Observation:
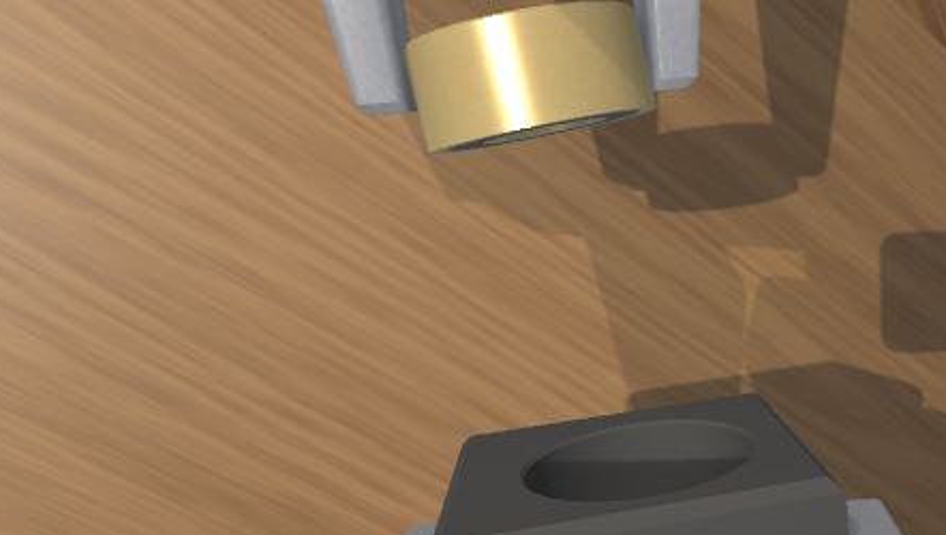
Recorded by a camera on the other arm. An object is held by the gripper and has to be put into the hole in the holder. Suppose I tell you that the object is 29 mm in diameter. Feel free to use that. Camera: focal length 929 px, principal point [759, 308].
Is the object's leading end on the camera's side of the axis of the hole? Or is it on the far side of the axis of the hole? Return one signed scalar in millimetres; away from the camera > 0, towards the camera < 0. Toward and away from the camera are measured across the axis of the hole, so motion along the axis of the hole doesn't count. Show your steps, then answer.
Leading end at [545, 130], hole at [640, 455]
Gap along the axis ≈ 42.2 mm
Pushed straight in, it lands at [588, 444]
Its miss has a component of 18.5 px away from the camera
Scale that way ≈ 2.3 px/mm
Offset = 18.5 / 2.3 = 8.0 mm
=> 8.0

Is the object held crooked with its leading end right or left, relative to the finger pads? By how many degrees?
Right, 6°

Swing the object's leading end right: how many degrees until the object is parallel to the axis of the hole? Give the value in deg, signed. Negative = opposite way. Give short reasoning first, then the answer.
Leading end at [545, 130]
10 mm back along its center line: [525, 52]
If it were straight, that would be at [534, 50]
The difference has a component of 8.9 px left
At about 8.1 px/mm, that's 8.9 / 8.1 = 1.1 mm
Its tail end leans asin(1.1 / 10) = 6° that way, so its leading end points right
=> -6

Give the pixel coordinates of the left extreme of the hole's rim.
[524, 473]

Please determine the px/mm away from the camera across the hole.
2.4

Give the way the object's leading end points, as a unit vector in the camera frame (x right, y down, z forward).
[0.21, 0.96, 0.18]

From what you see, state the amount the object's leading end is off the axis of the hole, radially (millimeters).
10.4 mm
